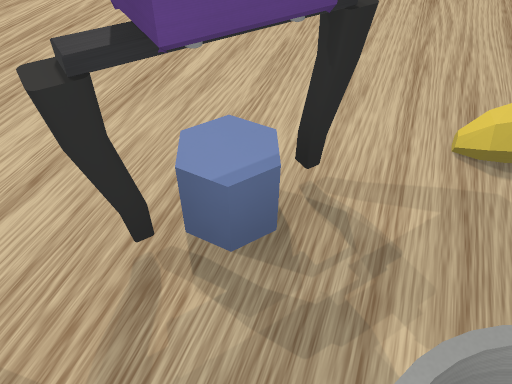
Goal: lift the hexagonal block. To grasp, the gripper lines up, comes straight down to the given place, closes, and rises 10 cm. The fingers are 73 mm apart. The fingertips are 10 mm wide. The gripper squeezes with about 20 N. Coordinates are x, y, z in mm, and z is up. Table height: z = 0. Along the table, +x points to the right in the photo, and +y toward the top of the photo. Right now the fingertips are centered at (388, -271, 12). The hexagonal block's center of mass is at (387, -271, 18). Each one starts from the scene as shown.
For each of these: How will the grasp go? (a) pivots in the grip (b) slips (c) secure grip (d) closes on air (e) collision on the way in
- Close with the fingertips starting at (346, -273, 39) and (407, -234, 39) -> d
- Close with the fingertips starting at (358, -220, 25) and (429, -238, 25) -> d
